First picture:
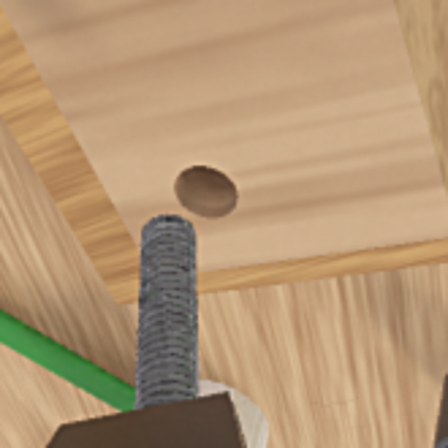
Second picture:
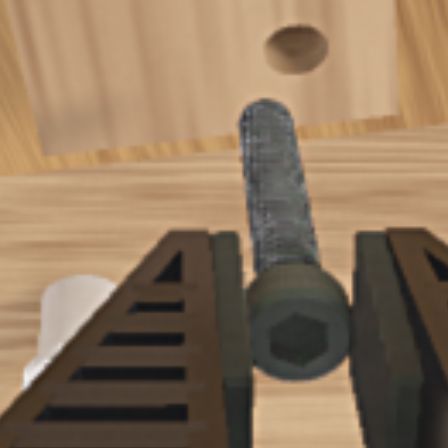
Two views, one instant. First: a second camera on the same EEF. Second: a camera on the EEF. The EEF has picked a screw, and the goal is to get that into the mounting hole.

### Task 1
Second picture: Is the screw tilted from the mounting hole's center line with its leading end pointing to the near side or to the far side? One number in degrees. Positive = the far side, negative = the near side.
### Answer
15
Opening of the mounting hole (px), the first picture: (206, 192)
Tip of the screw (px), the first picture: (168, 235)
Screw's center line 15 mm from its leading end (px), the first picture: (167, 335)
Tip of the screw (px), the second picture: (265, 122)
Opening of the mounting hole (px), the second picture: (295, 50)
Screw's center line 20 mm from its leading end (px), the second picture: (280, 221)
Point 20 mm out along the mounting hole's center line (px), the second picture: (318, 175)
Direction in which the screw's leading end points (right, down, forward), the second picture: [0.00, -0.35, 0.94]
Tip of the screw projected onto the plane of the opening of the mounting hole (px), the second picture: (254, 50)
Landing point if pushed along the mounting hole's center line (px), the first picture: (195, 159)
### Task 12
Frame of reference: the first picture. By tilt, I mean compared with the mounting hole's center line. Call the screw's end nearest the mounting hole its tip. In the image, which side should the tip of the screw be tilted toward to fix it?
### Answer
Right
